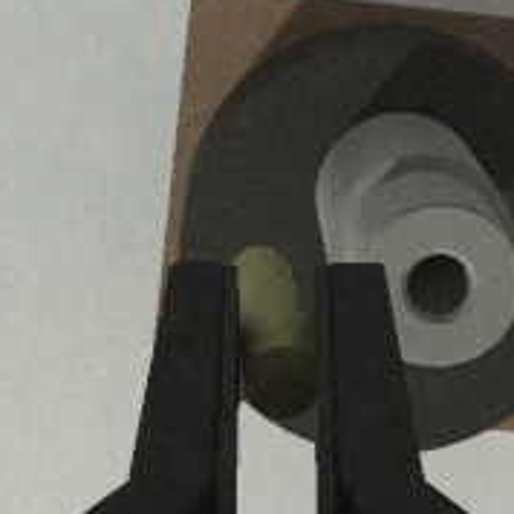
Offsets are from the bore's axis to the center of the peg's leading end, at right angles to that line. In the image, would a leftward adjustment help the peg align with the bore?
No
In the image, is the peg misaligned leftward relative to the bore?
Yes
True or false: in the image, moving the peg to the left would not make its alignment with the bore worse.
False
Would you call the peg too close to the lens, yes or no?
Yes
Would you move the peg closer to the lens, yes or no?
No
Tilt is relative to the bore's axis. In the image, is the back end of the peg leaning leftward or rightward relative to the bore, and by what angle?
Rightward, 2°
